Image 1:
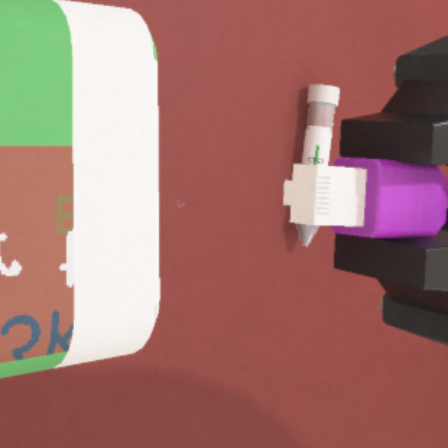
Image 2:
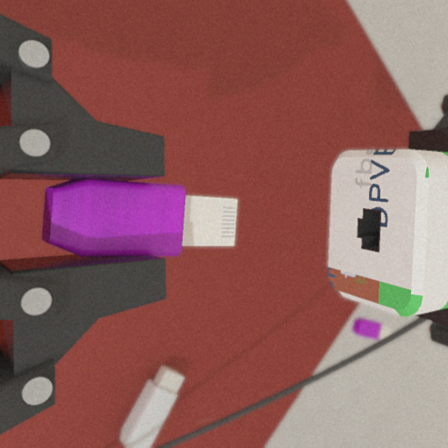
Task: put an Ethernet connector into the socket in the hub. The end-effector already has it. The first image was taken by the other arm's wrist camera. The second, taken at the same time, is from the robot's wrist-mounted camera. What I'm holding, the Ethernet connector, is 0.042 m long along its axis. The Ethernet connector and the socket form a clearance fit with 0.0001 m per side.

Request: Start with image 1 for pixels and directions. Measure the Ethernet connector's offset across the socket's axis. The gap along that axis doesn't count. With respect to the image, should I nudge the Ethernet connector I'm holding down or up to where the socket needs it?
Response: up

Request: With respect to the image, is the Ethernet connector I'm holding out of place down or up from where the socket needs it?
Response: down

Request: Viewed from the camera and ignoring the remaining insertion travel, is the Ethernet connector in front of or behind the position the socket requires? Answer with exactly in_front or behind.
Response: behind

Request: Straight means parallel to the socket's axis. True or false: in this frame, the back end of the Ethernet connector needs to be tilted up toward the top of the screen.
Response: True

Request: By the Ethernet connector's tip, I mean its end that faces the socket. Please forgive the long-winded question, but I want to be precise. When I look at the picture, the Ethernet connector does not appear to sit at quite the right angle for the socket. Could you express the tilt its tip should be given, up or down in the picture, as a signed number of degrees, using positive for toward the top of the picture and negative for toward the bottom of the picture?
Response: -4°

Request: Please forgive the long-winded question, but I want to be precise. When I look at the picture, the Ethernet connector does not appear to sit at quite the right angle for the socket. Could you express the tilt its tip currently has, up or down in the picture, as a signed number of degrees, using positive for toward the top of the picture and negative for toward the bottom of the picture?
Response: +4°
